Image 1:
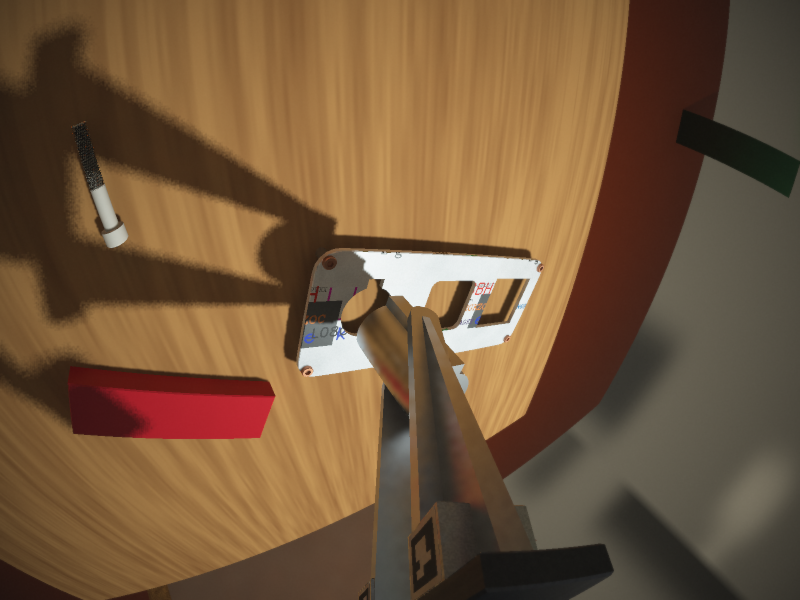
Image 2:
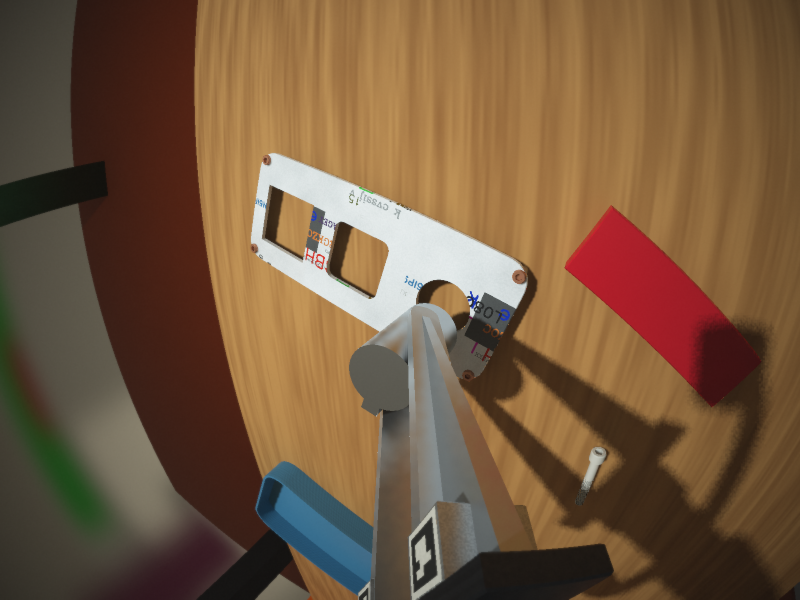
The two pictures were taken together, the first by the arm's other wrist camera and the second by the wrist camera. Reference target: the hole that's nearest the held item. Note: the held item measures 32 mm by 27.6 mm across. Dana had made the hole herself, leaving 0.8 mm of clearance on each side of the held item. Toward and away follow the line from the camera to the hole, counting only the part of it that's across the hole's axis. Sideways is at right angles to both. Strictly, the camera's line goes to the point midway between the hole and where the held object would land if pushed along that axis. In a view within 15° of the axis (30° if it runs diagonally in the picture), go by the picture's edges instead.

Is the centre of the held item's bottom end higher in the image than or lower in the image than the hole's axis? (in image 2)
lower
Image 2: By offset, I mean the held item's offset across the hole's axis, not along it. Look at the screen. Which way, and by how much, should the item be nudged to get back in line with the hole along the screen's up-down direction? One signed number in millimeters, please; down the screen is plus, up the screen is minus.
-3.6 mm
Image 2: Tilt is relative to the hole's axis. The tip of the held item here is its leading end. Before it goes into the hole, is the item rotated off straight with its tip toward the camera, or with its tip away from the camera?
It's rotated with its tip away from the camera.
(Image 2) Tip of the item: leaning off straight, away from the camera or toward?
Away
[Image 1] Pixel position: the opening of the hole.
(367, 312)
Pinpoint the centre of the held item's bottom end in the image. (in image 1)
(384, 329)
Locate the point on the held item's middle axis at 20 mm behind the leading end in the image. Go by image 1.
(406, 357)
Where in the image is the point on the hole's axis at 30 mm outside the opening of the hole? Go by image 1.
(398, 349)
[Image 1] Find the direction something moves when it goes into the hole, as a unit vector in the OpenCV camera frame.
[-0.52, -0.52, 0.68]
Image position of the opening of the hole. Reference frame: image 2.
(442, 307)
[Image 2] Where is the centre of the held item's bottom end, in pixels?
(428, 331)
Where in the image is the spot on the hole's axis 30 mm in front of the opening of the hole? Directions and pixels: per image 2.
(416, 332)
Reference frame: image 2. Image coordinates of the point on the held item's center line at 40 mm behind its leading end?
(387, 372)
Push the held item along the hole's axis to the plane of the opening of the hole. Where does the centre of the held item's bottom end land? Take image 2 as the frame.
(444, 315)
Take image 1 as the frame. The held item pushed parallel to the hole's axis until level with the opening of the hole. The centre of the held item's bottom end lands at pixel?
(365, 306)
